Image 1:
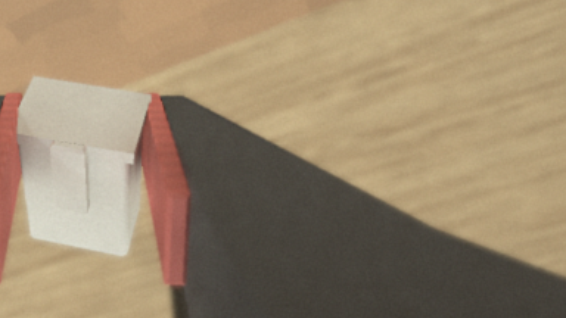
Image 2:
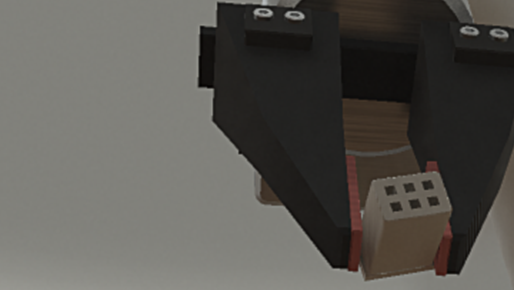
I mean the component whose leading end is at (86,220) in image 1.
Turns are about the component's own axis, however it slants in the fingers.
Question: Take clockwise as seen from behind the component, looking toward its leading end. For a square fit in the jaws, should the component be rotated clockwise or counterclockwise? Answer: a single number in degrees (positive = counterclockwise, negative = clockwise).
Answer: 15.0

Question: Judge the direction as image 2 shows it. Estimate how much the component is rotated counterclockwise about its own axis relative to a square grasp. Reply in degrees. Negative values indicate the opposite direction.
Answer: 15.0

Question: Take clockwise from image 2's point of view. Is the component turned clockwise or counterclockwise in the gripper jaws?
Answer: counterclockwise
